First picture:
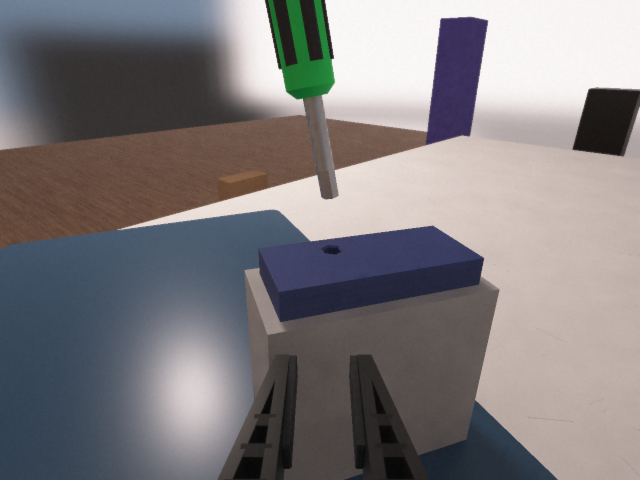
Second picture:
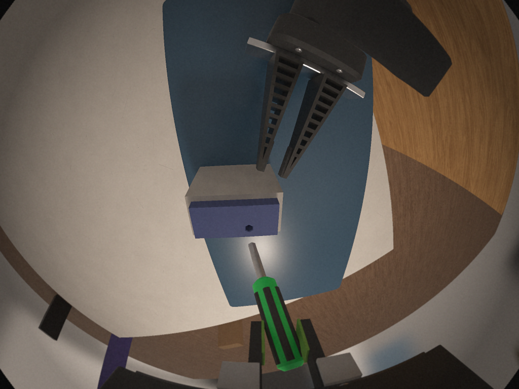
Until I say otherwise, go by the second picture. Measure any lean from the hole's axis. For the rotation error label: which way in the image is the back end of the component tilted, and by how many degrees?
Right, 9°
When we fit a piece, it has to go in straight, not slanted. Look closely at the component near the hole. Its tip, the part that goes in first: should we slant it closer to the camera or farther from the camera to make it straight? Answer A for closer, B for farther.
B
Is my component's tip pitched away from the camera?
No.
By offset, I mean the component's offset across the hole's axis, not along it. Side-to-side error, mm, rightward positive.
1 mm
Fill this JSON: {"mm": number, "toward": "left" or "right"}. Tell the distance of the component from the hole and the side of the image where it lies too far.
{"mm": 1, "toward": "right"}
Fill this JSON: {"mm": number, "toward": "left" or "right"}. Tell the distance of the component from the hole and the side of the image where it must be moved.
{"mm": 1, "toward": "left"}
